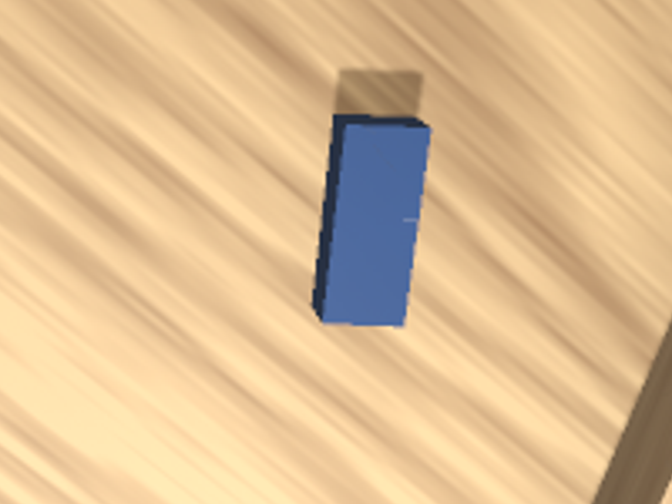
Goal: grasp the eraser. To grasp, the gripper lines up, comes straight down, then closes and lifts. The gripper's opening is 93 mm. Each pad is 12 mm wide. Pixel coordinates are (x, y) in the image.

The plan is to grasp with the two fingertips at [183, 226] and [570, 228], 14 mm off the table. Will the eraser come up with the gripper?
No
